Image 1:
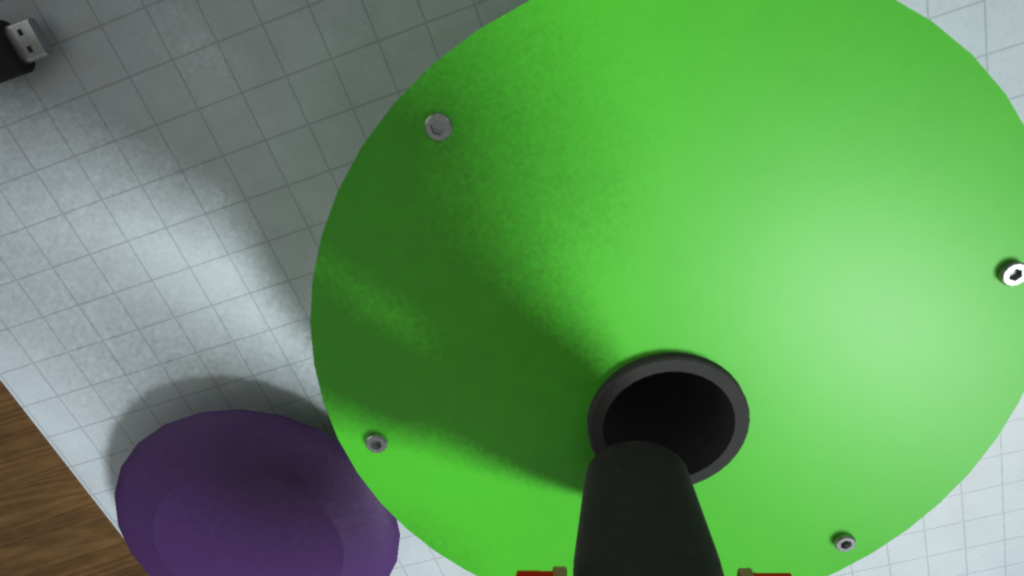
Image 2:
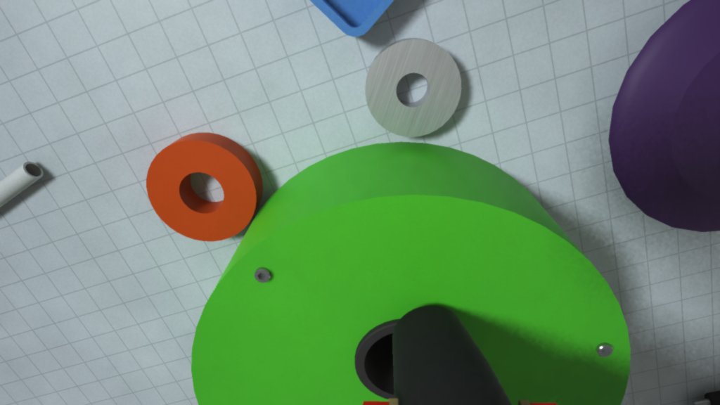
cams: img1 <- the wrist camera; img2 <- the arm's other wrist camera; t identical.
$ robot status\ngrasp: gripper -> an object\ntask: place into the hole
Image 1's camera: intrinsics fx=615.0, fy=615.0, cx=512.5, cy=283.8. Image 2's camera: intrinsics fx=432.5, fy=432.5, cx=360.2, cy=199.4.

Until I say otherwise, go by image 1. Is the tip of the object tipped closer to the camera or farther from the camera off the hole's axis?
Closer
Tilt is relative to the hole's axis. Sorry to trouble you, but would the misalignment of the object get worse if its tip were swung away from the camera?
No
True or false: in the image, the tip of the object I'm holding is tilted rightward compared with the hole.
True
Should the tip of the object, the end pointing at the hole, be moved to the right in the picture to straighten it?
No
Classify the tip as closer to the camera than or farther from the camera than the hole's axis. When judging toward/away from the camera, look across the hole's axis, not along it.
Farther
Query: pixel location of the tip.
(636, 480)
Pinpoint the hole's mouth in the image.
(668, 427)
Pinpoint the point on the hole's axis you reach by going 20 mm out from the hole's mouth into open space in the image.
(693, 501)
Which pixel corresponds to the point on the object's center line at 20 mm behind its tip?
(645, 565)
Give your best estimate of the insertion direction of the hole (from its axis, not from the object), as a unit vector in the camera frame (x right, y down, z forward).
[0.02, -0.40, 0.92]
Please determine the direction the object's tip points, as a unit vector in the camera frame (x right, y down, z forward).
[0.10, -0.46, 0.88]
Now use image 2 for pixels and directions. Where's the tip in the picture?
(428, 336)
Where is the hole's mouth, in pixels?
(406, 364)
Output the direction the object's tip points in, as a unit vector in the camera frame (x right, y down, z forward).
[-0.05, -0.33, 0.94]
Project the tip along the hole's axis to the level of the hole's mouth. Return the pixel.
(427, 333)
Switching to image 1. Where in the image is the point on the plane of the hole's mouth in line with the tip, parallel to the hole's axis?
(635, 476)
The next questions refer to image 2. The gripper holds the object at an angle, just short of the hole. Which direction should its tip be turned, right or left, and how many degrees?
Right, 5 degrees
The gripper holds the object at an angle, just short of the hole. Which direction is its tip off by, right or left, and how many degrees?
Left, 5 degrees
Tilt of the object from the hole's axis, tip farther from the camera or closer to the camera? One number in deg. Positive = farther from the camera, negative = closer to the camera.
3
